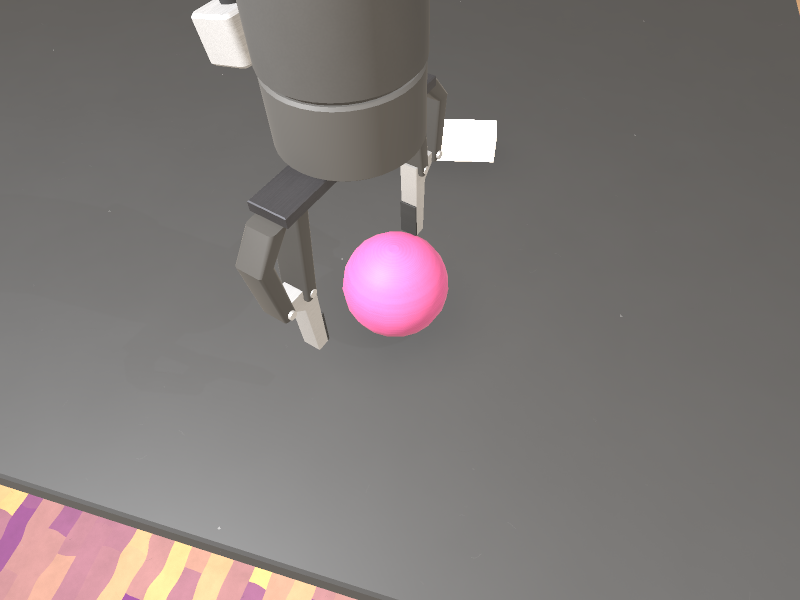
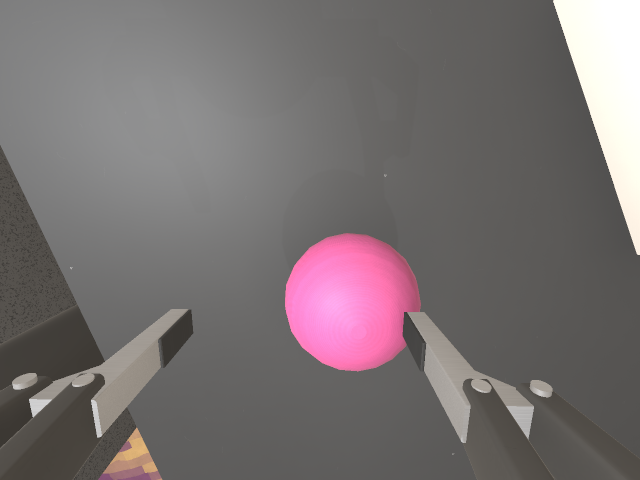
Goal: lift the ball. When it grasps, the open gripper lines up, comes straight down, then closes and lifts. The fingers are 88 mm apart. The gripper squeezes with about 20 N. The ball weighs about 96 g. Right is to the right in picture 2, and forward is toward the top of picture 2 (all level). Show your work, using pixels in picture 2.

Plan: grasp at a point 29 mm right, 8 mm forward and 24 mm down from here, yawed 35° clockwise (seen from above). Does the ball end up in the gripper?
Open fingertips: (285, 232) and (428, 332)
Their height above the table: 38 mm
Way in: clear.
The fingers overlap it by 28 mm from their tips.
Width at the pads: 64 mm
Once gripped, the pads press on it about 15° from head-on.
Weight: about 96 g
Center of mass: (351, 299), 10 mm horizontally from the middle of where it's gripped
The pads can hold that.
Answer: Yes.
